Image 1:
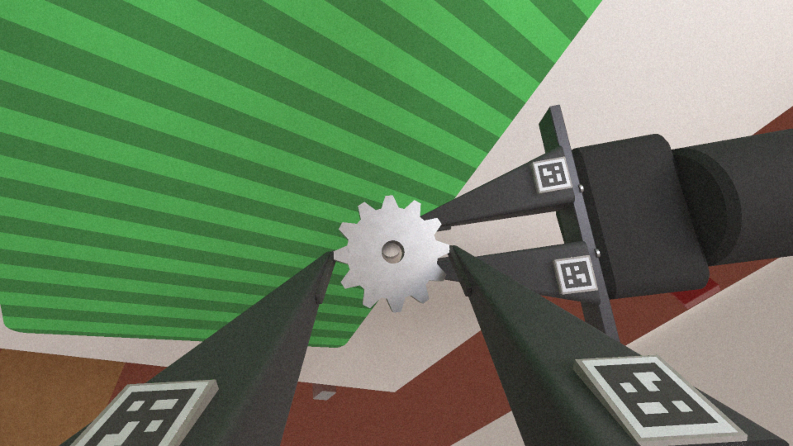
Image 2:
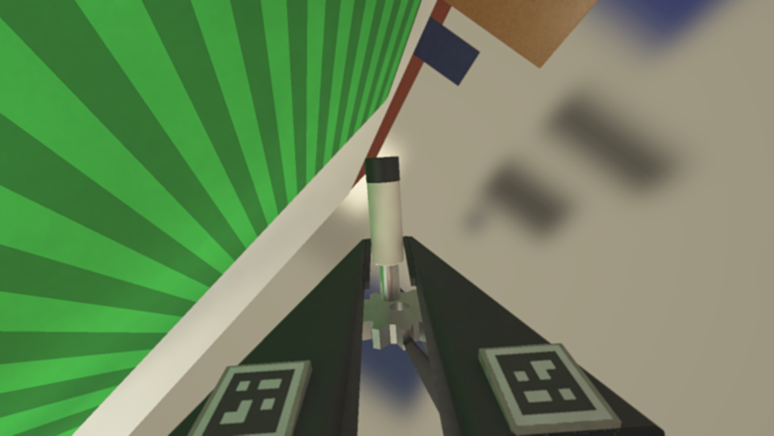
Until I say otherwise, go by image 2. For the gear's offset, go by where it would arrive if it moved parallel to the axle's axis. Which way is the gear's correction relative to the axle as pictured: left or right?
Left
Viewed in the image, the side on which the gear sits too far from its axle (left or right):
Right
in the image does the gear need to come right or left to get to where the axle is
left
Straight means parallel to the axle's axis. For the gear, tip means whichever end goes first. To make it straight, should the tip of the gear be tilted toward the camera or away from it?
The tip should be tilted 6.5° toward the camera.
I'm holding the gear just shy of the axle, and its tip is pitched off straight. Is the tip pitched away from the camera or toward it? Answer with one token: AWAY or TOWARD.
AWAY
